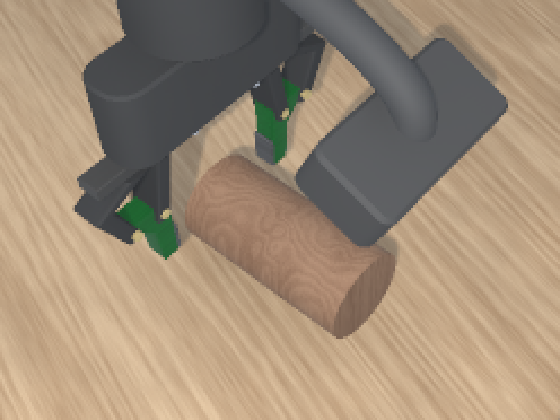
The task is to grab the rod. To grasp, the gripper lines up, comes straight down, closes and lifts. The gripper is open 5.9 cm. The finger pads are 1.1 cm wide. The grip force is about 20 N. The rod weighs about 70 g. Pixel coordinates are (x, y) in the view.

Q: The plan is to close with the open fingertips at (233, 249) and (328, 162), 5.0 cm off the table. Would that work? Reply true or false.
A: false
